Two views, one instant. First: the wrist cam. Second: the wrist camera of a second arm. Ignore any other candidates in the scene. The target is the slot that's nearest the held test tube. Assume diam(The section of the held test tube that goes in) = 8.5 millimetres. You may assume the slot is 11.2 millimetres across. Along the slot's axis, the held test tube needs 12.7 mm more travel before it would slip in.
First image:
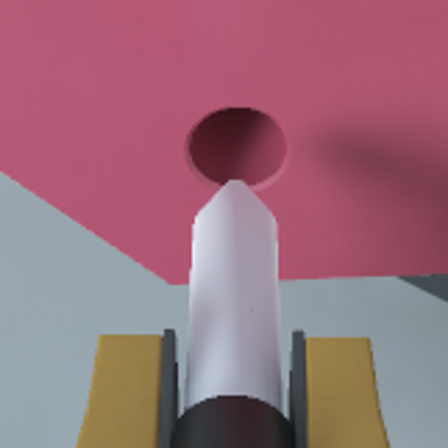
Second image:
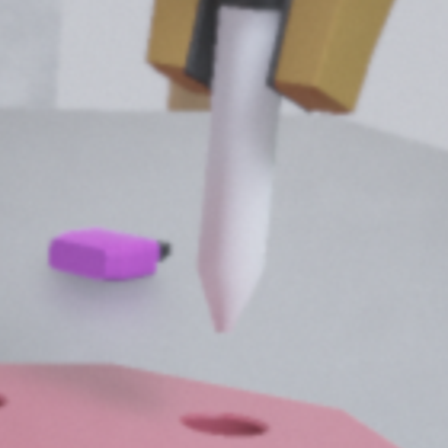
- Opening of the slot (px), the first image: [238, 150]
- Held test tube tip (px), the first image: [235, 187]
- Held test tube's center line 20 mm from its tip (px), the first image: [234, 306]
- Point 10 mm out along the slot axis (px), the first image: [237, 202]
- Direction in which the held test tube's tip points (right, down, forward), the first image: [0.03, -0.59, 0.81]
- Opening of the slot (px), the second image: [224, 424]
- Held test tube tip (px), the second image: [223, 331]
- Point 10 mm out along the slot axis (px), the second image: [233, 347]
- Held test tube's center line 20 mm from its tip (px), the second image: [239, 165]
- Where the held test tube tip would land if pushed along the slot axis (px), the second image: [212, 429]
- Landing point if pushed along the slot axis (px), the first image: [236, 122]

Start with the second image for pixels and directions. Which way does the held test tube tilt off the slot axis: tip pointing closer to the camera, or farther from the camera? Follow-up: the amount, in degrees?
1 degree farther

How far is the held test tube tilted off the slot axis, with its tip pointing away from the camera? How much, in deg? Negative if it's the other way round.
1

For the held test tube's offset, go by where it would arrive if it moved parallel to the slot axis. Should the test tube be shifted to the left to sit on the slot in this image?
No

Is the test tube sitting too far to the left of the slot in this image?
Yes

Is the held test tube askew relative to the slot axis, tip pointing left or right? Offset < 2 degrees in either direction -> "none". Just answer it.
none

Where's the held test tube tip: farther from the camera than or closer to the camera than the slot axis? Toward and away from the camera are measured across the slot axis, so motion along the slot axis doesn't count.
Closer
